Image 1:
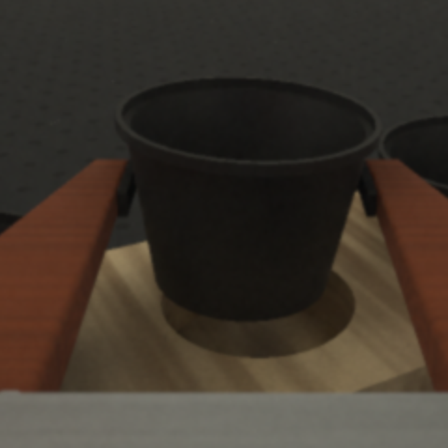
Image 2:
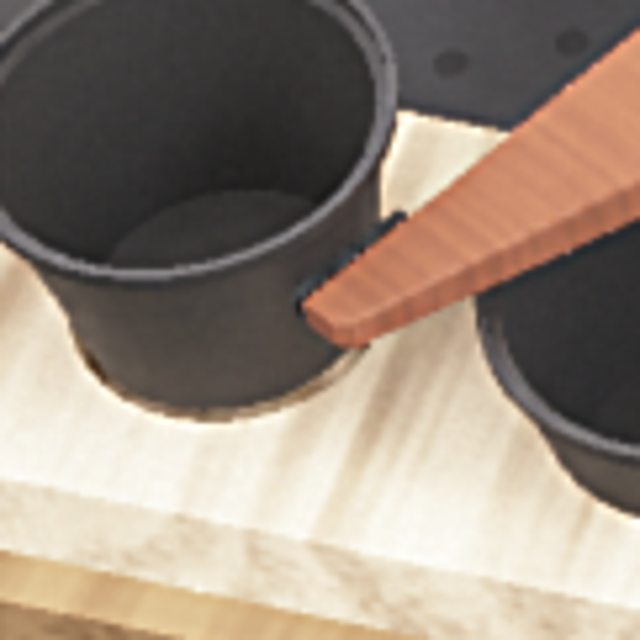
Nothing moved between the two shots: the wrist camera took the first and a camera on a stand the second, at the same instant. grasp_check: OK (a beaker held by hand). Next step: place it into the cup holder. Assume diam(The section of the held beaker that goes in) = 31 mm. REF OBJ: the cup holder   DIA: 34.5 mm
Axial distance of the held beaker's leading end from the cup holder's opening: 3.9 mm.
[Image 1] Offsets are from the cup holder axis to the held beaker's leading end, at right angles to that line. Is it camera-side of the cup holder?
No.
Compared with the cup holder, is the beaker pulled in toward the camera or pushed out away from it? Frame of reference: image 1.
Pushed out
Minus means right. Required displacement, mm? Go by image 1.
-3.1 mm
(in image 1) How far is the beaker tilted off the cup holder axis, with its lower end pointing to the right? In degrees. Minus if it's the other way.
-3
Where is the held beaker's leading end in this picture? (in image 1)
x=240, y=272
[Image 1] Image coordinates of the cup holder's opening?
x=257, y=297
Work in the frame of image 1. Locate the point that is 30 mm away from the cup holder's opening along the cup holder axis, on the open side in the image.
x=258, y=138
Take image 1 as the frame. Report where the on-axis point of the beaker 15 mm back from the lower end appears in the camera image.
x=244, y=194
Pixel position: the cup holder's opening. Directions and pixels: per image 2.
x=230, y=295
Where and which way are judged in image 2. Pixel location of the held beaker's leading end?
x=230, y=298
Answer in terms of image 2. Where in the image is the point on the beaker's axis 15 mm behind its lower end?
x=203, y=205
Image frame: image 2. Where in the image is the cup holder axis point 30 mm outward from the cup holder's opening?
x=187, y=113
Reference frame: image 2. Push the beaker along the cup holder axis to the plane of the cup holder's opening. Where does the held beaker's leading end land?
x=236, y=320
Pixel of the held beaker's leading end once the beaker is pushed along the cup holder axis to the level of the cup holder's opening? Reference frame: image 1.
x=240, y=291
